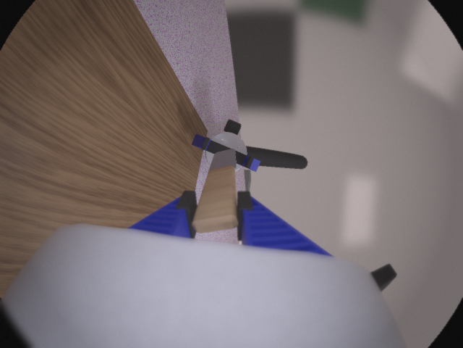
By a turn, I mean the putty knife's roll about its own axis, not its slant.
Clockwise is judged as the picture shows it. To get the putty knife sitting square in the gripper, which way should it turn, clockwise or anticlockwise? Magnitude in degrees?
clockwise, 13°
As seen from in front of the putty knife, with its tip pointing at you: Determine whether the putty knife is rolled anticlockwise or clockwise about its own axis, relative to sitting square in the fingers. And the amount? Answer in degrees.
clockwise, 13°
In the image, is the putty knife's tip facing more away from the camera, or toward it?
away
